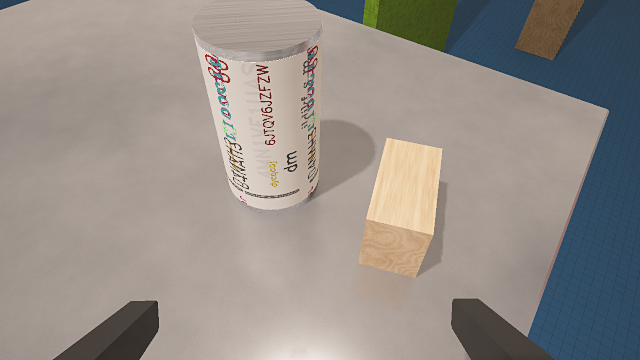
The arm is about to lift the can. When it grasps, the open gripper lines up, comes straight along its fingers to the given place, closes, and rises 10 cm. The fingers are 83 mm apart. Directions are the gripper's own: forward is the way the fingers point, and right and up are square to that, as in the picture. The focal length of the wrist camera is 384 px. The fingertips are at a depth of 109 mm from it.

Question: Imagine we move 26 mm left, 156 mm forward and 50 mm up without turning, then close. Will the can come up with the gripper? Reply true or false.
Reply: true

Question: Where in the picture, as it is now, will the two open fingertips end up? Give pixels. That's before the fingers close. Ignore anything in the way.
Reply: (207, 129) and (332, 129)

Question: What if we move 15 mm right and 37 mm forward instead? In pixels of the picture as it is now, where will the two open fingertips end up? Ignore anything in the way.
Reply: (237, 266) and (455, 265)

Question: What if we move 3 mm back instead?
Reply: (154, 319) and (455, 317)

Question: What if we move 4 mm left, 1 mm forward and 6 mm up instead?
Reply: (145, 292) and (438, 290)

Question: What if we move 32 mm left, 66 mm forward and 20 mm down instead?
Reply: (146, 287) and (328, 286)

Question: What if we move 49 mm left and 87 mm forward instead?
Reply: (128, 230) and (293, 230)

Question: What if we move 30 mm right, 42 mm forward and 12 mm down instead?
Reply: (277, 290) and (485, 289)
